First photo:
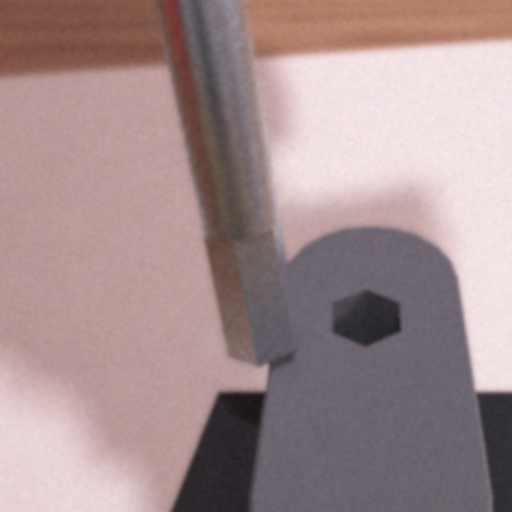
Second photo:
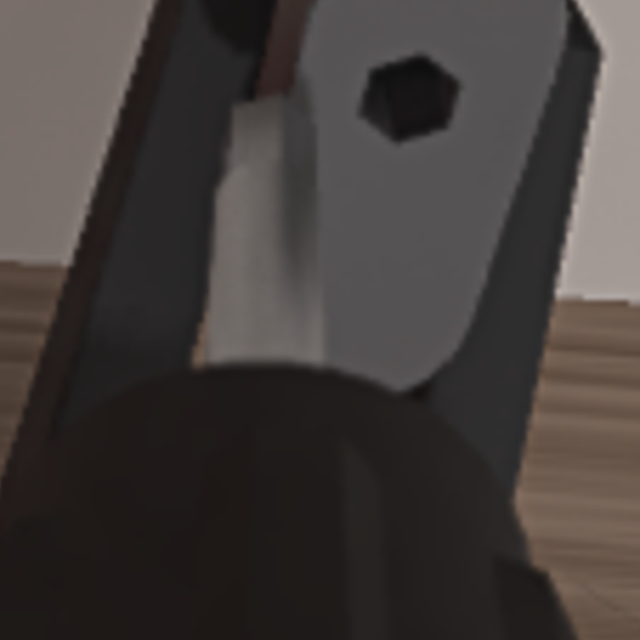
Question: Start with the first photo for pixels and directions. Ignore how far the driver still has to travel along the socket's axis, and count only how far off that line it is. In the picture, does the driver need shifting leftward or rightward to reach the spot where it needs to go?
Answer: It needs shifting rightward.
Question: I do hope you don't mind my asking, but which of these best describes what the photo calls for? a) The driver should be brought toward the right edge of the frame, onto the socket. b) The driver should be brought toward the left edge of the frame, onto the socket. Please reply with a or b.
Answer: a
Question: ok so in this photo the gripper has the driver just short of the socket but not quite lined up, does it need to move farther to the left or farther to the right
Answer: farther to the right
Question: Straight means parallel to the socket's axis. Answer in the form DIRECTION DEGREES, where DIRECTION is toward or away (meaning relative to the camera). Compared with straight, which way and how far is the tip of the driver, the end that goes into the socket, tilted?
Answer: toward 10
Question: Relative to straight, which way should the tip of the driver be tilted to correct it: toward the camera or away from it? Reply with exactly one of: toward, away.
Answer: away
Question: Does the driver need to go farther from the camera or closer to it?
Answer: Farther from the camera, by 2.8 mm.
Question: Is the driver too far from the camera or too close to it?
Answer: Too close to the camera, by 2.8 mm.
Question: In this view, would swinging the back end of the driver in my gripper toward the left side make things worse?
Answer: Yes
